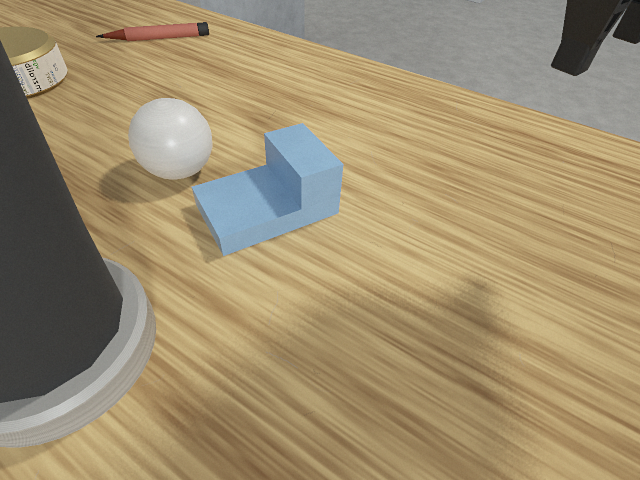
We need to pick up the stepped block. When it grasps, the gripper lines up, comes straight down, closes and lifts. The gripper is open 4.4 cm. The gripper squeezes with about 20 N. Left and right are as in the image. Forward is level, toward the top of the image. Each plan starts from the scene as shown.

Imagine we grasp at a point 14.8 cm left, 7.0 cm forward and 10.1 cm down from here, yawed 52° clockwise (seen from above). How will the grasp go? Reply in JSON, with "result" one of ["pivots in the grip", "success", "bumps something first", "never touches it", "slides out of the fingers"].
{"result": "bumps something first"}

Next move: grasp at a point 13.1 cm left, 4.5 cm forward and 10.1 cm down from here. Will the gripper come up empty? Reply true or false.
false

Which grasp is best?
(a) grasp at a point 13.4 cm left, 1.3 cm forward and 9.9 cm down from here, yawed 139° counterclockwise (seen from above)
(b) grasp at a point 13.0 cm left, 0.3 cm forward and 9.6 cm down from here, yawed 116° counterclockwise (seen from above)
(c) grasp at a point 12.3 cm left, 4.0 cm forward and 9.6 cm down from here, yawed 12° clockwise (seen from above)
(c)
